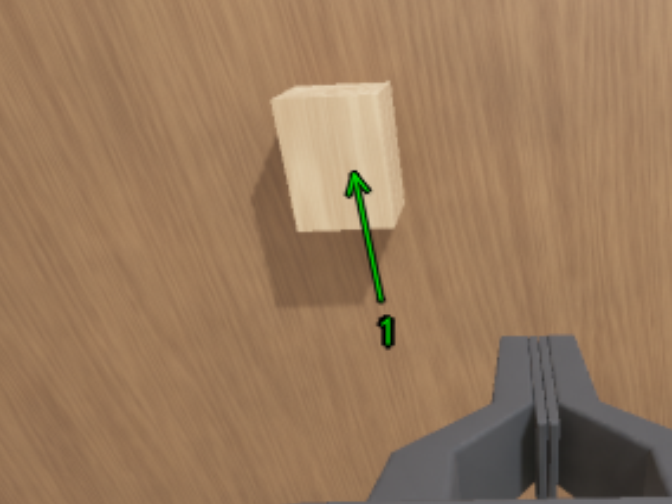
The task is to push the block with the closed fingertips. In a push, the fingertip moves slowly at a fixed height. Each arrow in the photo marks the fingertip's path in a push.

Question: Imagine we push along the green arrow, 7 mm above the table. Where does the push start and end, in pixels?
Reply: From [381, 300] to [354, 174]

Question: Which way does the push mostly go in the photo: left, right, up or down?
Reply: up

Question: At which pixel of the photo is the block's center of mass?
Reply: [344, 156]

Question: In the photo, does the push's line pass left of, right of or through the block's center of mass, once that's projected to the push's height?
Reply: Through it

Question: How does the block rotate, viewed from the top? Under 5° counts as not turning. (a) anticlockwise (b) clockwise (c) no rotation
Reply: c
